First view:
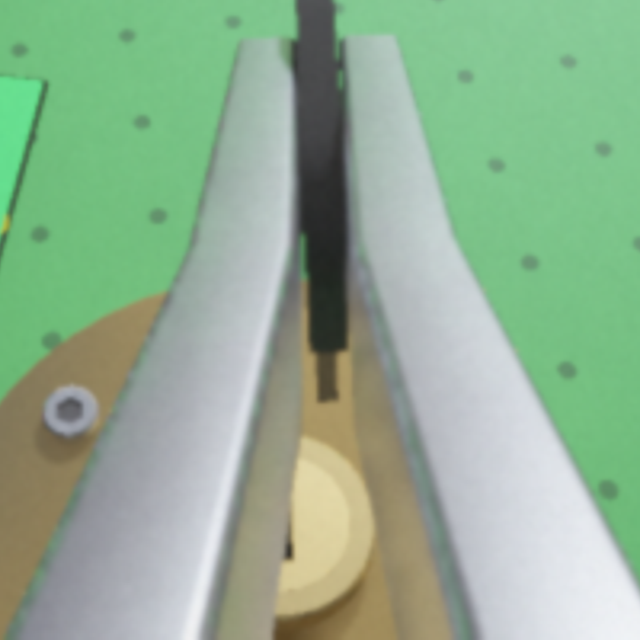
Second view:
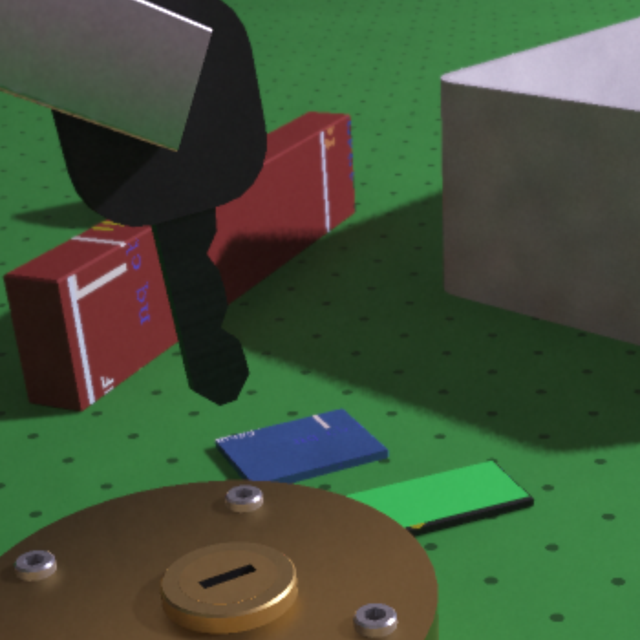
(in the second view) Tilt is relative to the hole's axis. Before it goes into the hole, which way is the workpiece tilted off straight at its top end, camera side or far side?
Far side
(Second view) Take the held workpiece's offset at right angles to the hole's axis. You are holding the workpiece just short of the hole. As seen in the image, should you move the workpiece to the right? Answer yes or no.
No
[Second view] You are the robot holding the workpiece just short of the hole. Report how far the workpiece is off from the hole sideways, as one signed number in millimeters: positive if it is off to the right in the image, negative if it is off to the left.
+2.5 mm
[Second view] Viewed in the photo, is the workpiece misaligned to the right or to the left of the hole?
Right
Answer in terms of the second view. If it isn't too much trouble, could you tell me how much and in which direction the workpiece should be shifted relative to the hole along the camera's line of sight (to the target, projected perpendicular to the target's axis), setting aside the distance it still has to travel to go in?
2.4 mm away from the camera
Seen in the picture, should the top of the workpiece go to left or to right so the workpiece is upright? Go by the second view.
right
